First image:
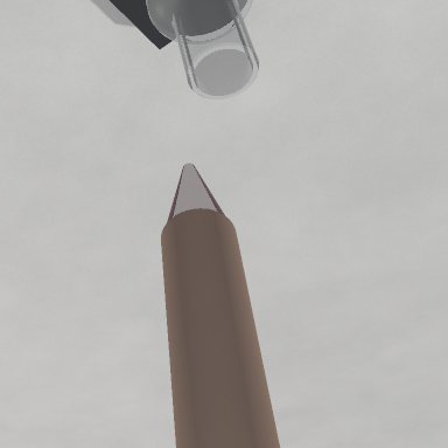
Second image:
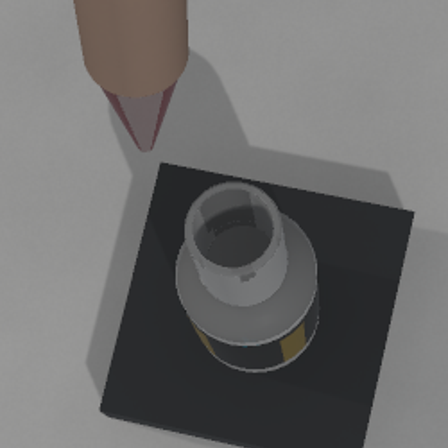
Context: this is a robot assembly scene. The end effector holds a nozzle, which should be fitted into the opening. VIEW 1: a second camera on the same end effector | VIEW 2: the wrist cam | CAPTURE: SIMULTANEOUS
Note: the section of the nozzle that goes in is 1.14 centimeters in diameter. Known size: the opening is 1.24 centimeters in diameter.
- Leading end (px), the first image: (188,168)
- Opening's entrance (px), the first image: (223,73)
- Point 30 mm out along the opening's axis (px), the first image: (256,178)
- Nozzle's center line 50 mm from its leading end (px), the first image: (217,378)
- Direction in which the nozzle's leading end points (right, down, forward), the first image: [0.05, -0.55, 0.84]
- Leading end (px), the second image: (145,144)
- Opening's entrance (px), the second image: (232,228)
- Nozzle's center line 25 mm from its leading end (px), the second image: (133,29)
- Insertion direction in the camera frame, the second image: [0.10, 0.15, 0.98]
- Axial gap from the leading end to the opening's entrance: 22 mm
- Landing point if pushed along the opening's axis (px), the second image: (167,195)
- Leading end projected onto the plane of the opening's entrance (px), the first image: (171,93)

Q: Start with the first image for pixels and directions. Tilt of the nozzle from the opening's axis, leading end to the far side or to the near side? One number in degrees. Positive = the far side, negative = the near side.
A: 12

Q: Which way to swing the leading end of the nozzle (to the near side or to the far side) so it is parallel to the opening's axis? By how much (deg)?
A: Near side, 12 degrees

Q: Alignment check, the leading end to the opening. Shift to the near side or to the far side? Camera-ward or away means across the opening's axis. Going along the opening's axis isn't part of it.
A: Near side

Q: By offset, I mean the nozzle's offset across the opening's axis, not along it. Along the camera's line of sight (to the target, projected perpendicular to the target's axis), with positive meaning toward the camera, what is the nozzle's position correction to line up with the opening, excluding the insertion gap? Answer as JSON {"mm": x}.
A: {"mm": 2}

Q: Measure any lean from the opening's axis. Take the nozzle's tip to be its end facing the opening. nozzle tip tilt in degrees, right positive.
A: 2
